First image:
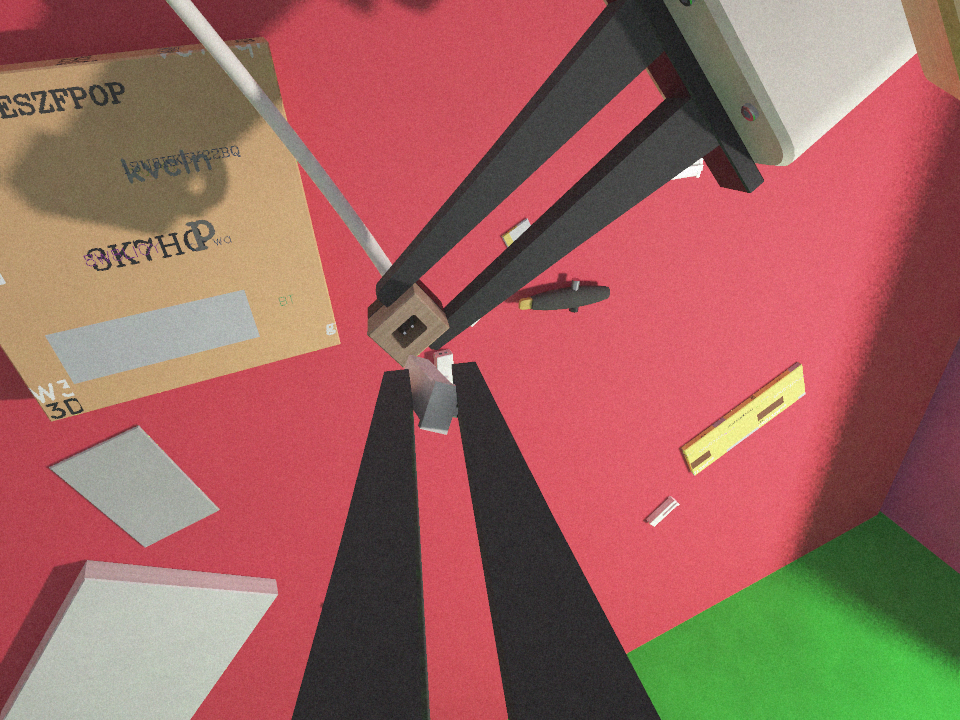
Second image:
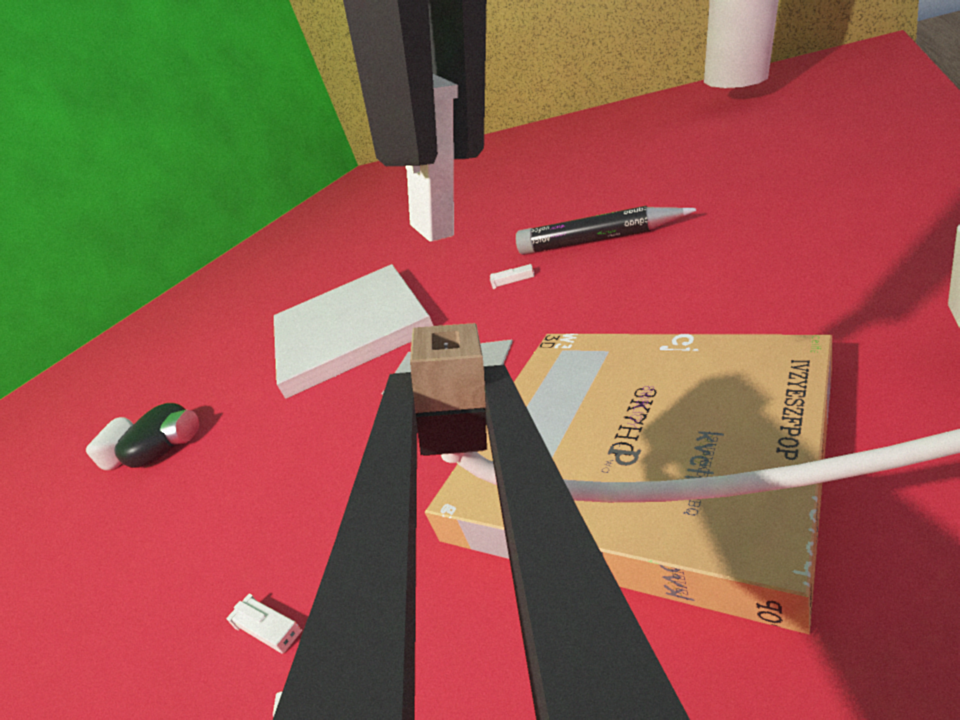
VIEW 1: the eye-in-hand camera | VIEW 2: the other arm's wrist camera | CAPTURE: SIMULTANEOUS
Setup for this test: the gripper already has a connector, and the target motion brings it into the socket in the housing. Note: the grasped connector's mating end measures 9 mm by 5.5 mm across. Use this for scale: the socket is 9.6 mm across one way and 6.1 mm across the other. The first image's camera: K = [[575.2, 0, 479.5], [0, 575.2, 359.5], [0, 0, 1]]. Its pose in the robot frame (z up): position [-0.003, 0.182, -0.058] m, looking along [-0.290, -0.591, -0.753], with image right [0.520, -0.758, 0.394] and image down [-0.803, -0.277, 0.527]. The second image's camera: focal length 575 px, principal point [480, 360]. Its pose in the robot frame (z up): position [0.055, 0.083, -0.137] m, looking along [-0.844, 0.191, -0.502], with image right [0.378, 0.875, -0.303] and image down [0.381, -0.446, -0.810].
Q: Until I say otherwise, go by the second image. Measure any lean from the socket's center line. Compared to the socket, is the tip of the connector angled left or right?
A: Left.
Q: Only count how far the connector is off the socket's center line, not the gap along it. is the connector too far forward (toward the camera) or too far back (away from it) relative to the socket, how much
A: too far back, 1 mm
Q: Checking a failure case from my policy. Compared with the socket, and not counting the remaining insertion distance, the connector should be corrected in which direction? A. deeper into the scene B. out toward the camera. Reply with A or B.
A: B
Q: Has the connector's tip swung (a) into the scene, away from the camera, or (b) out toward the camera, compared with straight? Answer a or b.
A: a
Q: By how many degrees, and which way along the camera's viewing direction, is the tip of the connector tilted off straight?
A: 14° away from the camera
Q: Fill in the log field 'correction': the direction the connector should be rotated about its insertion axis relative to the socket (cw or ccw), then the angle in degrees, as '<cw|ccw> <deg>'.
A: cw 27
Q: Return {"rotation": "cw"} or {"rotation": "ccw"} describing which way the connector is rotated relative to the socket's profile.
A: {"rotation": "ccw"}
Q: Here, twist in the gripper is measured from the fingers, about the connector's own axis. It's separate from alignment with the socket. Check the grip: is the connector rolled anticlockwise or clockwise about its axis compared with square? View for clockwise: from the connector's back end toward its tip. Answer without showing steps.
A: clockwise
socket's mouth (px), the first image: [408, 331]
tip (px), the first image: [413, 373]
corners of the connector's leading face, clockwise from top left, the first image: [408, 353], [429, 359], [418, 392], [397, 387]
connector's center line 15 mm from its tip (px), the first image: [427, 390]
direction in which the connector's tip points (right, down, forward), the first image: [-0.31, -0.23, 0.92]
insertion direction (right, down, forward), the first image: [-0.17, -0.43, 0.89]
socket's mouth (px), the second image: [445, 340]
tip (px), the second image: [431, 230]
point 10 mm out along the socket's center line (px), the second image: [442, 296]
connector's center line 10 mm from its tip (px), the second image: [430, 182]
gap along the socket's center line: 24 mm
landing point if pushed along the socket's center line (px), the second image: [440, 338]
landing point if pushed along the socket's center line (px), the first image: [408, 336]
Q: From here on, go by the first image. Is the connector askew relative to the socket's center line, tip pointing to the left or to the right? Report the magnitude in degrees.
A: 9 degrees left
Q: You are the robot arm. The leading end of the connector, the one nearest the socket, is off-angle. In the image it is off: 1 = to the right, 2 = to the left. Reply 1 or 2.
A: 2
